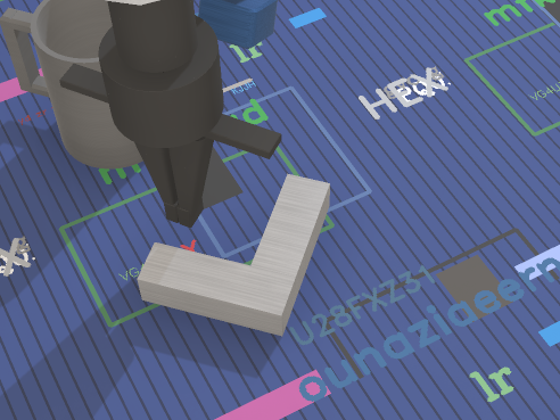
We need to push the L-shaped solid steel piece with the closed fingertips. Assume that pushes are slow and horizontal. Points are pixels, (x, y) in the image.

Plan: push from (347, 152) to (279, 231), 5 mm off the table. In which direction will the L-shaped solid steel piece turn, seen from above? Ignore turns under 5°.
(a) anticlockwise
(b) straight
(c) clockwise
b
